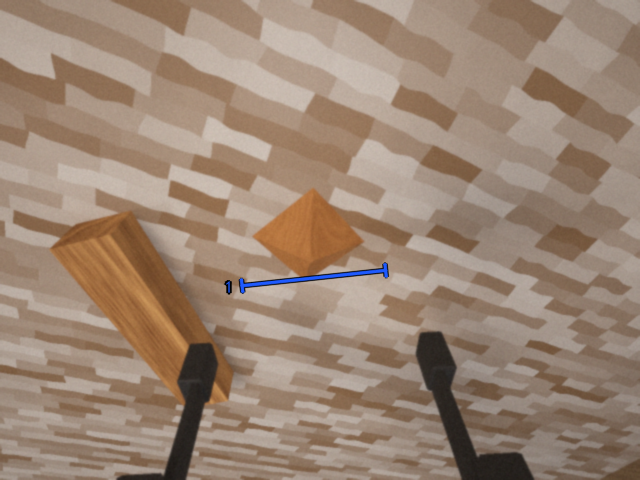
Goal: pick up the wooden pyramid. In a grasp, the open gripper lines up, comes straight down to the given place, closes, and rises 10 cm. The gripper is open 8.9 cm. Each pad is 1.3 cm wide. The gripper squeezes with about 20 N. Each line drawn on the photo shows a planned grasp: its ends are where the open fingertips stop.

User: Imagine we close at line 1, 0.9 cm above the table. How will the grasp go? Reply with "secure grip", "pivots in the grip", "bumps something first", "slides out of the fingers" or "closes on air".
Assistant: slides out of the fingers

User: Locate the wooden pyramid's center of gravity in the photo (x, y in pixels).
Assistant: [309, 244]
